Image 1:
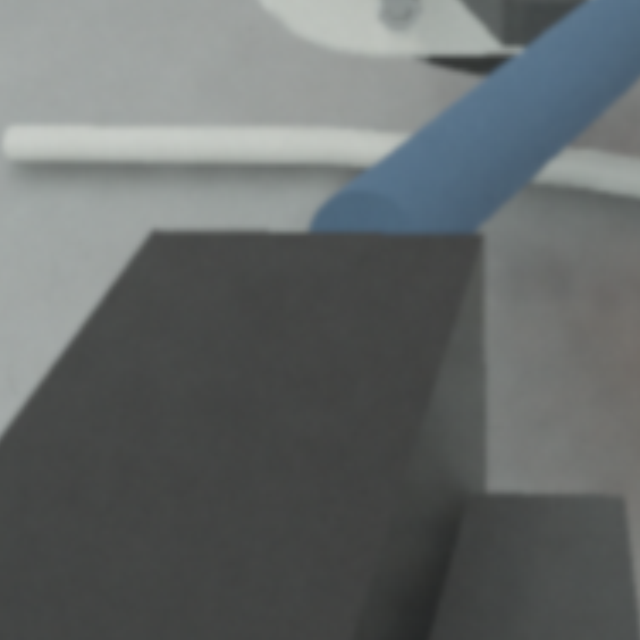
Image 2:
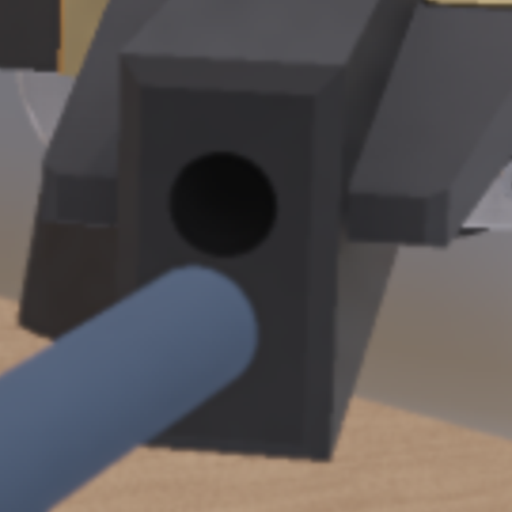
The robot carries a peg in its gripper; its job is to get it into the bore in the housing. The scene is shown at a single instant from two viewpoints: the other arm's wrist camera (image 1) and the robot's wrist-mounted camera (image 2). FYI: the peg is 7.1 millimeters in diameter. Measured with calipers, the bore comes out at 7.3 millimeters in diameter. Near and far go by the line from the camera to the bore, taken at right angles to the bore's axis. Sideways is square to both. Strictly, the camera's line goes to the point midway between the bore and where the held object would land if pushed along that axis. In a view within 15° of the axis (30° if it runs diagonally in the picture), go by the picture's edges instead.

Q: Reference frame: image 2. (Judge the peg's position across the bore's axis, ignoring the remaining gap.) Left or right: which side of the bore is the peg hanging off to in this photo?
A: right
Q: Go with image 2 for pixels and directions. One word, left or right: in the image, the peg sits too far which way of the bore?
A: right
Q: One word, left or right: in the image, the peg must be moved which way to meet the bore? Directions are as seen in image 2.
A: left
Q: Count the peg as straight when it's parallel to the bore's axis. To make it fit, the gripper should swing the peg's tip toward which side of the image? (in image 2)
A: Left
